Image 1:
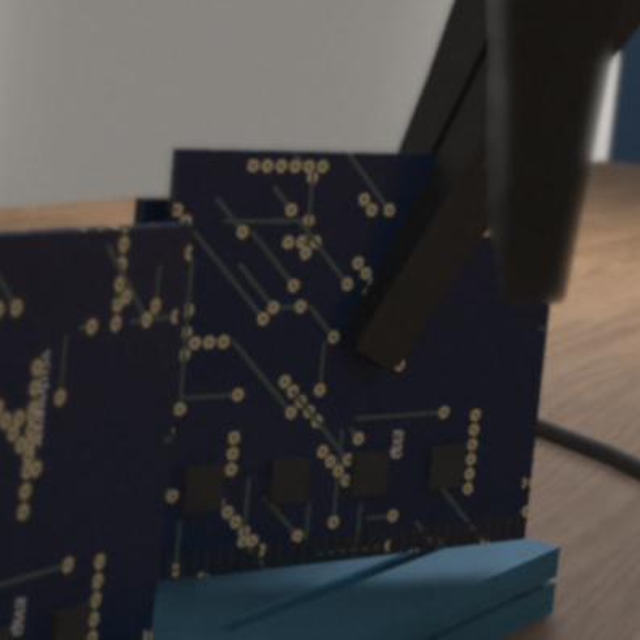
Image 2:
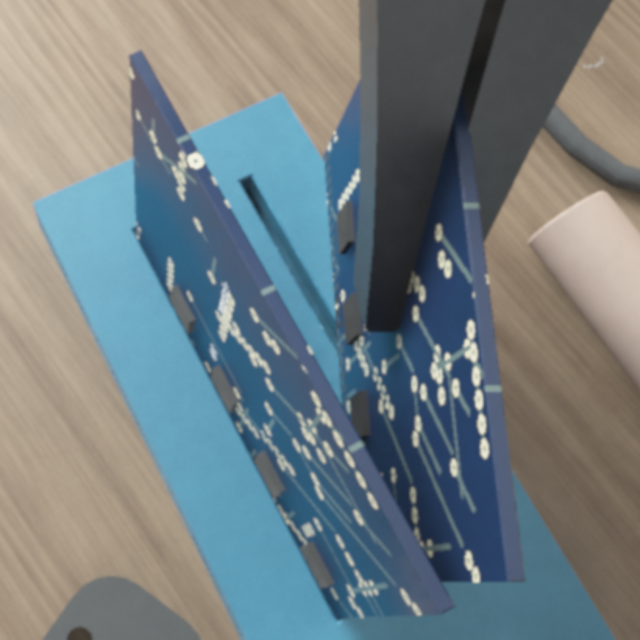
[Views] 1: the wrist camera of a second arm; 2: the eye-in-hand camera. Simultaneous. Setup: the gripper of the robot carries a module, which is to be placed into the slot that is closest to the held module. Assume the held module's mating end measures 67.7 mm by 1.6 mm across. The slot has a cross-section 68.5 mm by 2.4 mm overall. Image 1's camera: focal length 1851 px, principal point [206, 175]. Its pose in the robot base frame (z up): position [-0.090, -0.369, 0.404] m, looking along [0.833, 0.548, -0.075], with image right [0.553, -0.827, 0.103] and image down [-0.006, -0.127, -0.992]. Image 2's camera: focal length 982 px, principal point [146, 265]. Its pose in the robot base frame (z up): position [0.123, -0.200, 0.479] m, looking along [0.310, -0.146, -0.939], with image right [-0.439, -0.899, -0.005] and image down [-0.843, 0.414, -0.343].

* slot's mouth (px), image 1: [349, 579]
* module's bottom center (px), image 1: [343, 559]
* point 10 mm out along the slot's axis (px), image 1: [357, 512]
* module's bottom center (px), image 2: [342, 354]
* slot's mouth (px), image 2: [346, 353]
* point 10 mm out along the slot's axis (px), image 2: [359, 336]
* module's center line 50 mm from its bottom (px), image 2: [442, 252]
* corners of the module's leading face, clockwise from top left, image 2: [324, 162], [333, 162], [364, 572], [353, 572]
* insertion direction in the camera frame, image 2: [0.01, 0.34, 0.94]
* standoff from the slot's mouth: 2.7 mm
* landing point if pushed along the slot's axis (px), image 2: [339, 358]
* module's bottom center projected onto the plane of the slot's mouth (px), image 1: [341, 577]

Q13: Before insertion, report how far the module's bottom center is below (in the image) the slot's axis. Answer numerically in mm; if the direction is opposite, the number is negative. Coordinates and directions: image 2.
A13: 0.8

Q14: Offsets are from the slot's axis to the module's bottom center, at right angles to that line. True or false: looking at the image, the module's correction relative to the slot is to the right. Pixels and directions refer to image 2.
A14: True

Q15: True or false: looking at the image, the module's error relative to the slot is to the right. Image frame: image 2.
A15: False

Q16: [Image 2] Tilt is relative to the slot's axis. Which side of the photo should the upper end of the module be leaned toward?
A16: The left.

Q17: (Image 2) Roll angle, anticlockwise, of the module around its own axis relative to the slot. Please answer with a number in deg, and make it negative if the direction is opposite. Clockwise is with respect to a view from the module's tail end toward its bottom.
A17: -25.4

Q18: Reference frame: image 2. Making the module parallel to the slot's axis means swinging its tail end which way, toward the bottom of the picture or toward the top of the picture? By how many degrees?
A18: up, 2.2°

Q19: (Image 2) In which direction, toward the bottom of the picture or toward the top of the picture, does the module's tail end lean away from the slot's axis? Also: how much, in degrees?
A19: down, 2.2°
